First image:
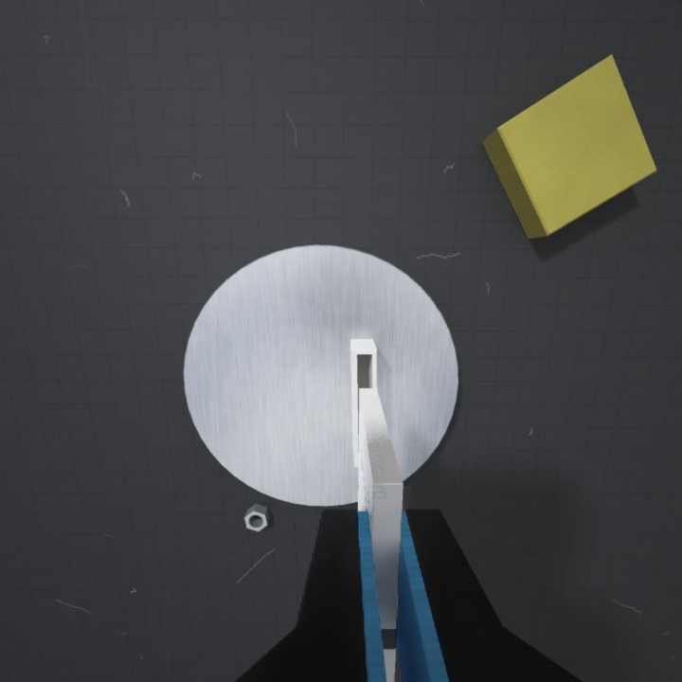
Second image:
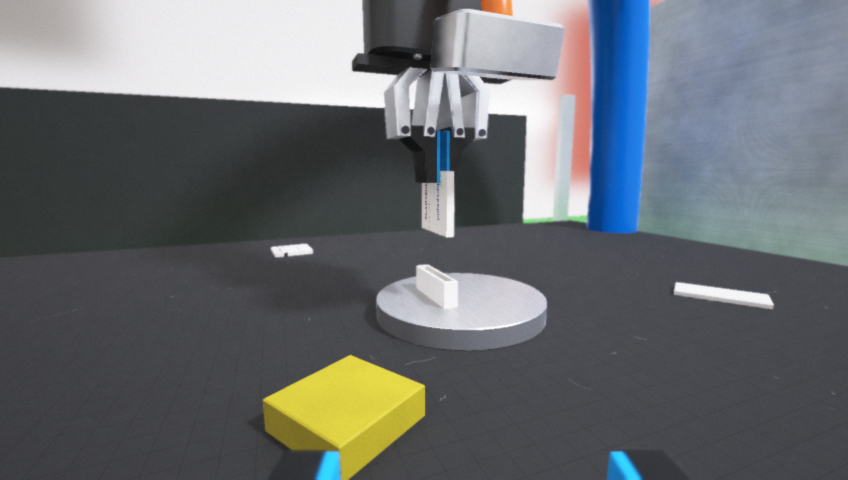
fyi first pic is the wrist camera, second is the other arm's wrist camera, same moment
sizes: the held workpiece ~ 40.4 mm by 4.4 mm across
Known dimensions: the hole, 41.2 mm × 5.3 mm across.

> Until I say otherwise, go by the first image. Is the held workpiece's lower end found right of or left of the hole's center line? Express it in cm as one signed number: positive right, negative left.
-0.2
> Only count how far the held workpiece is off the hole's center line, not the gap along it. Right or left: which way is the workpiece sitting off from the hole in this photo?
left
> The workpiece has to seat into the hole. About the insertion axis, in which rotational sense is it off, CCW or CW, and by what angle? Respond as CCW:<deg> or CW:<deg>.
CW:1.6
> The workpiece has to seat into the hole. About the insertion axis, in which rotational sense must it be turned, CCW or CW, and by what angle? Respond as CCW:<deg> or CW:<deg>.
CCW:1.6
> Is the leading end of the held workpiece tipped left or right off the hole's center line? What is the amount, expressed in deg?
Right, 0.2 degrees
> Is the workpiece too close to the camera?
No.
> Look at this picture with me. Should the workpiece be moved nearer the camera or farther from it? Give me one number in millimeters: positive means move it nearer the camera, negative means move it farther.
+1 mm
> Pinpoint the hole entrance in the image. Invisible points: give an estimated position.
(365, 410)
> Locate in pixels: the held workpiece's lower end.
(366, 457)
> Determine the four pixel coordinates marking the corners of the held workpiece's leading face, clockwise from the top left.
(359, 387), (376, 387), (373, 521), (357, 521)
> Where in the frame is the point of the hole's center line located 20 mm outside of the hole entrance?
(370, 441)
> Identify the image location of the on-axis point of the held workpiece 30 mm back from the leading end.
(379, 553)
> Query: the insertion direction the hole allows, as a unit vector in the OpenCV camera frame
[0.00, -0.20, 0.98]
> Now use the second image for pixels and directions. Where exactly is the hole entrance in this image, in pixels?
(435, 272)
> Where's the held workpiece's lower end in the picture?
(436, 232)
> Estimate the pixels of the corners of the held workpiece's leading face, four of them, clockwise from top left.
(422, 228), (428, 227), (453, 236), (446, 237)
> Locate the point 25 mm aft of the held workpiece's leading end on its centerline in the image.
(436, 192)
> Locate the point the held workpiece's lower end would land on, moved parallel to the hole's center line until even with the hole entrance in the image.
(436, 272)
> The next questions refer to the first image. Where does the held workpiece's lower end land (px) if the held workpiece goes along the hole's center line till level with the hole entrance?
(360, 414)
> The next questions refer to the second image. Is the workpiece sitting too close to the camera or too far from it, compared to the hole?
Too far
